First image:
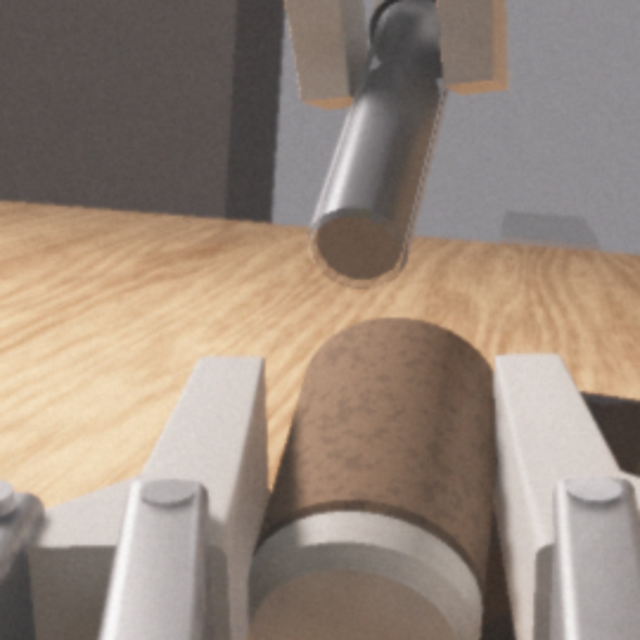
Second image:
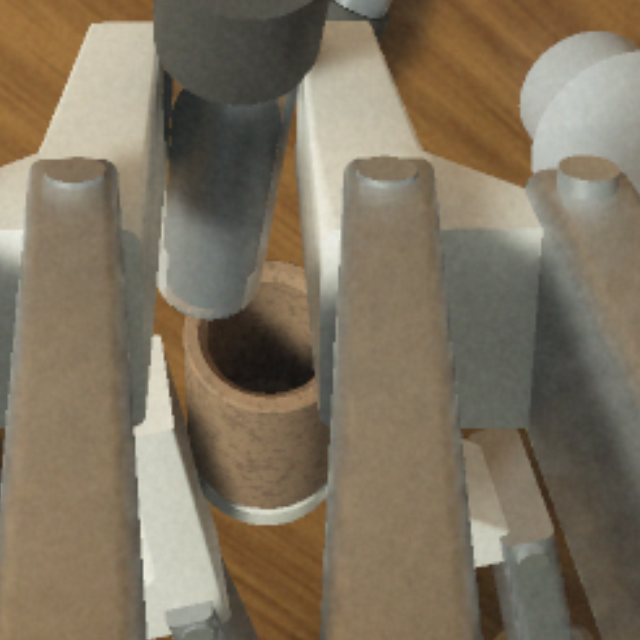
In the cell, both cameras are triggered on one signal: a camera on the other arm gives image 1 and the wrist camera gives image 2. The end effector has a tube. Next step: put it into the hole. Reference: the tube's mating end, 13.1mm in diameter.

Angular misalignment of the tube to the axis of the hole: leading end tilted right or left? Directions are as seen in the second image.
left
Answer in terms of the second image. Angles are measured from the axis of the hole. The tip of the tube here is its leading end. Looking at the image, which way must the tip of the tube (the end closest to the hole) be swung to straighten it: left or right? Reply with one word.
right
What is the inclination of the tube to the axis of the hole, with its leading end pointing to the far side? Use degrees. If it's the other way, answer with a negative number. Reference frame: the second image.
6
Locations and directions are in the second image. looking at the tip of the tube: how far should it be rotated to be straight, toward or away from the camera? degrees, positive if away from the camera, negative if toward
-6°
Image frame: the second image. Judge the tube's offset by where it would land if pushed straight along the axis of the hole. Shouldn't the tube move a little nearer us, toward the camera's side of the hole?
No
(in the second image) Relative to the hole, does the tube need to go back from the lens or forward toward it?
Back from the lens, 5 mm.
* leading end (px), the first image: [356, 253]
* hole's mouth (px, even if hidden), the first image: [402, 398]
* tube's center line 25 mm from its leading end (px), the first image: [388, 141]
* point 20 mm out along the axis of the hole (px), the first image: [421, 302]
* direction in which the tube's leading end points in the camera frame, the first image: [-0.17, 0.67, -0.72]
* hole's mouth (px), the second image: [269, 332]
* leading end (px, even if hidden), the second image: [207, 271]
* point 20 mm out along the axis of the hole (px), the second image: [272, 253]
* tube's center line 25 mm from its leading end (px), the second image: [219, 175]
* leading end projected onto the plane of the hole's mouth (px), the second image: [209, 368]
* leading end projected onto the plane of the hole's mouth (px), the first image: [325, 366]
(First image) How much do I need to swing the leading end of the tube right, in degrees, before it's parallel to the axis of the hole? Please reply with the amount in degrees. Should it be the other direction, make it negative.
1
